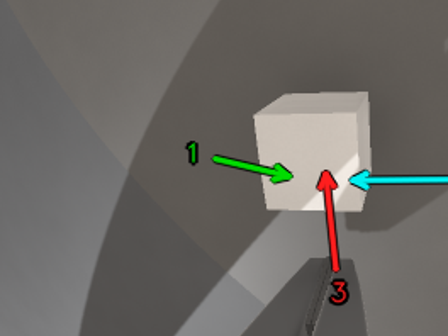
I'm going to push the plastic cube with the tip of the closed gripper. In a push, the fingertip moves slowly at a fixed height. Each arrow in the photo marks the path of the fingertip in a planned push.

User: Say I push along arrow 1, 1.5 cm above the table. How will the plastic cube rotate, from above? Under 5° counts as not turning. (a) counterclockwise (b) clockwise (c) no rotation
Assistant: a
